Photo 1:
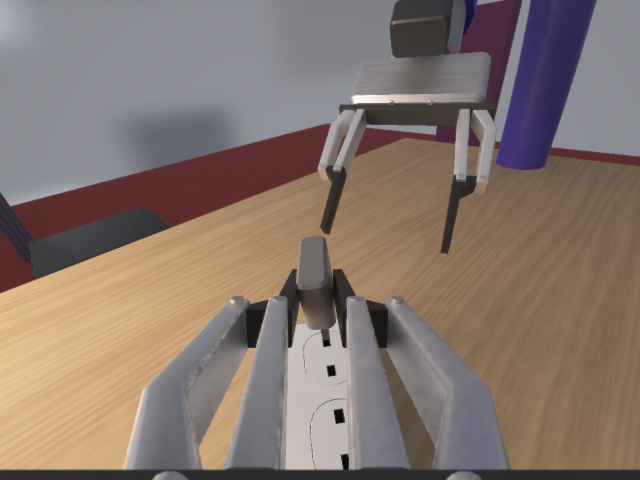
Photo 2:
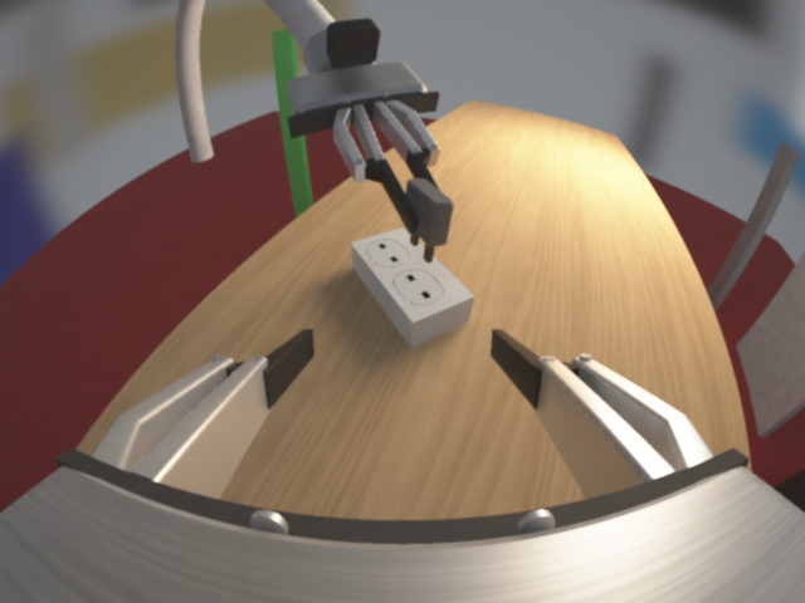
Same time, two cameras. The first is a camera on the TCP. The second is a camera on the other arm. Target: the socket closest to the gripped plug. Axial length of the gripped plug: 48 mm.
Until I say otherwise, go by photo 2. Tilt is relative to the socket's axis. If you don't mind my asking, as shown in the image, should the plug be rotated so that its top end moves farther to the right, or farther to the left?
Its top end should move 4° farther to the left.
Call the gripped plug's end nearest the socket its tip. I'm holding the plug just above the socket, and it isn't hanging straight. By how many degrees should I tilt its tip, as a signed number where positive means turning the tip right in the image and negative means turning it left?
4°
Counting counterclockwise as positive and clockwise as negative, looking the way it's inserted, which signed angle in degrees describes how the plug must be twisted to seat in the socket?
7°
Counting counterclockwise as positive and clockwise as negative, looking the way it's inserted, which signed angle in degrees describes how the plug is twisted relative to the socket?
-7°
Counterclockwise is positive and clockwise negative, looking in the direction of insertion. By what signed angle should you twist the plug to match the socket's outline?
+7°
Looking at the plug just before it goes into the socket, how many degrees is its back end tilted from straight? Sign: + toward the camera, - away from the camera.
-4°
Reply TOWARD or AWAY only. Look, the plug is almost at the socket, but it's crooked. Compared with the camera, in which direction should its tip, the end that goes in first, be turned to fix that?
AWAY
